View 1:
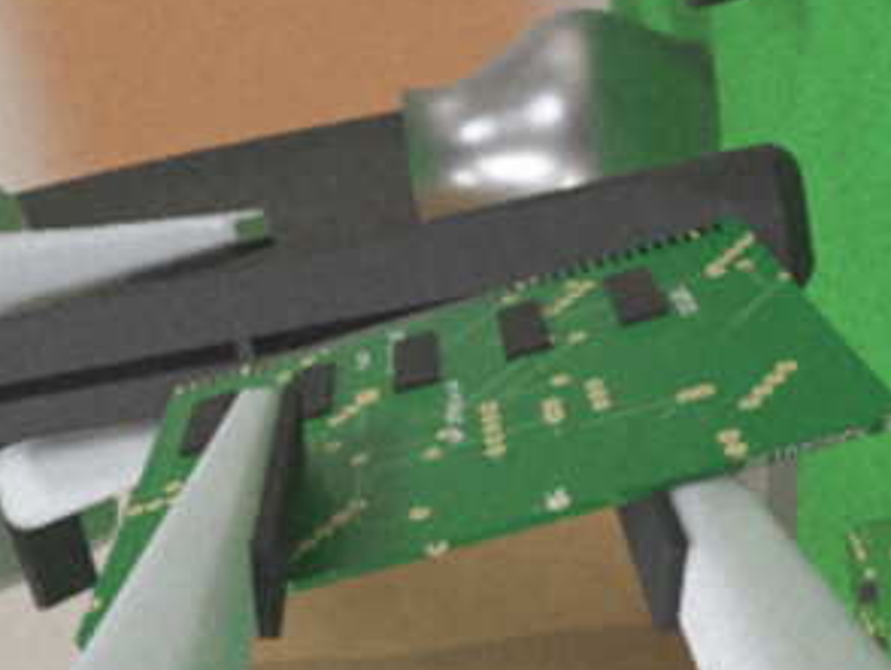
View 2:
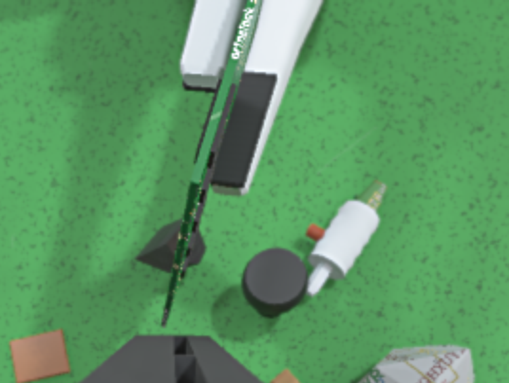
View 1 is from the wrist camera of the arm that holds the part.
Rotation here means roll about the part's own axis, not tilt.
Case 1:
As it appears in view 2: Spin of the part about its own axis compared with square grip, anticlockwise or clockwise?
clockwise
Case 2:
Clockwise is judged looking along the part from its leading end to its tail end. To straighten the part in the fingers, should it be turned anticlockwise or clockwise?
anticlockwise
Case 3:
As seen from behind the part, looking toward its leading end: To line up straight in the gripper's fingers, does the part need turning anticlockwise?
no
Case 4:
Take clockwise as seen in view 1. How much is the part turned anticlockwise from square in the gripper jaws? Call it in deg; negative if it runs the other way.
17.1
